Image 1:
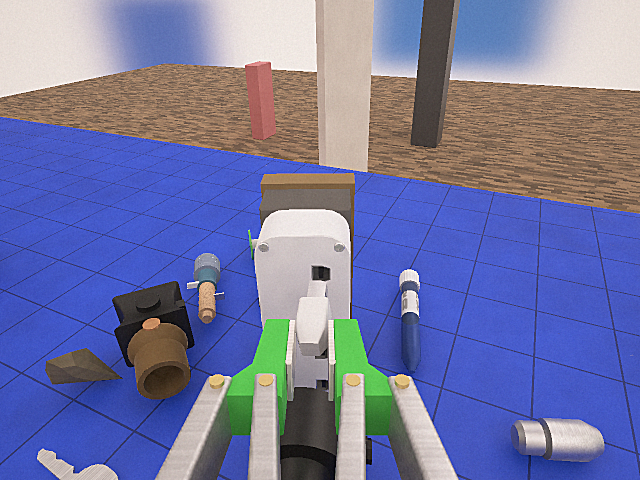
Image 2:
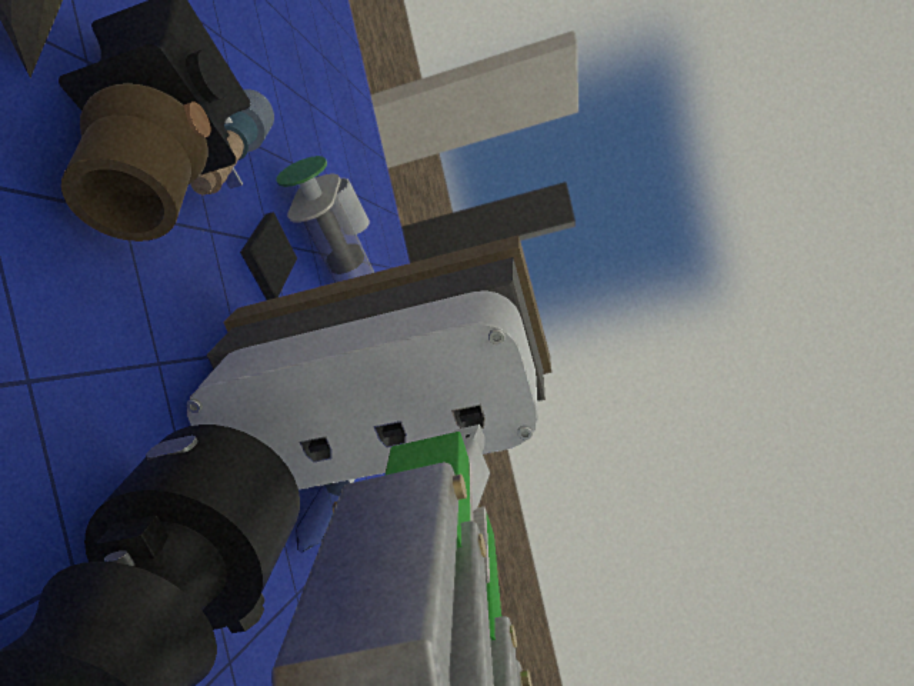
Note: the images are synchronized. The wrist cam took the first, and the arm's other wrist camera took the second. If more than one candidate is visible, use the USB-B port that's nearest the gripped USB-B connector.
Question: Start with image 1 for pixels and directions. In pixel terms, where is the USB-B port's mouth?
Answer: (320, 274)

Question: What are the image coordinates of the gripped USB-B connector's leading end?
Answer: (319, 286)

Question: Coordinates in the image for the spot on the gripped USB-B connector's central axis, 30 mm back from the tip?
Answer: (311, 343)

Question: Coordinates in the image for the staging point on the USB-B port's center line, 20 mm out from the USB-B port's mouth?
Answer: (319, 301)

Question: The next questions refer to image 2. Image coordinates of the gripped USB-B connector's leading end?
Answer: (471, 437)

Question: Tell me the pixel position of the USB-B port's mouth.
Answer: (469, 418)

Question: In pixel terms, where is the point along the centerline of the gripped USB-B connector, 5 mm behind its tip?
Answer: (467, 446)

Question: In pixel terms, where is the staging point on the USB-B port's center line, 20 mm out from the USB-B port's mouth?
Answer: (465, 457)

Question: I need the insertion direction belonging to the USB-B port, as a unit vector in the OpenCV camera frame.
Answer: [0.08, -0.44, 0.90]

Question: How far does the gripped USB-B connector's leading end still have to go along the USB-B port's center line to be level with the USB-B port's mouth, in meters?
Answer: 0.011 m

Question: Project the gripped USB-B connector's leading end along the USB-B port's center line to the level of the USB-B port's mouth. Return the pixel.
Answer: (473, 416)

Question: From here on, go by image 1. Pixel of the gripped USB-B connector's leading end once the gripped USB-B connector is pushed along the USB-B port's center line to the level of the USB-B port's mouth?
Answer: (320, 271)

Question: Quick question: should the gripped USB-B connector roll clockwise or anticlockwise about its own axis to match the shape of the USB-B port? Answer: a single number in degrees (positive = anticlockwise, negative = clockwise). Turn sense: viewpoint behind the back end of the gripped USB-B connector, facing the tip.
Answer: -6

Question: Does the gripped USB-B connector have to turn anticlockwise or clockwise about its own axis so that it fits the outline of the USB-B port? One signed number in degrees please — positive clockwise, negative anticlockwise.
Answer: +6

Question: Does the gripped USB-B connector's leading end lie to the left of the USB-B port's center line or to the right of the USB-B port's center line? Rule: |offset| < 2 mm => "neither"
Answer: neither

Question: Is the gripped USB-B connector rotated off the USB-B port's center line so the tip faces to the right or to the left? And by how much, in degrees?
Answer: right, 4°

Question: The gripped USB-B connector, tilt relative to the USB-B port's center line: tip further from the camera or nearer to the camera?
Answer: nearer

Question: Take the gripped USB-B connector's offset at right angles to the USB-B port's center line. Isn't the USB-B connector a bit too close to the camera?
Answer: Yes

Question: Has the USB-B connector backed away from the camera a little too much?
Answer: No

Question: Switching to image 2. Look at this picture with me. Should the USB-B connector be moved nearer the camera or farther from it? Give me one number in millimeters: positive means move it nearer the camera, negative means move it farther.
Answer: -1 mm
